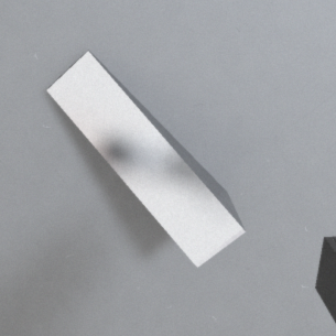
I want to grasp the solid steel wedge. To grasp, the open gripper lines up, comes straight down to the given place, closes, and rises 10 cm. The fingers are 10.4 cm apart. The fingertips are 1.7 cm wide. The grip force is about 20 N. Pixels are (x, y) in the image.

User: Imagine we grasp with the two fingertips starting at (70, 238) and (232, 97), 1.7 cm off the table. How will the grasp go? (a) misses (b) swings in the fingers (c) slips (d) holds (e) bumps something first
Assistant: d
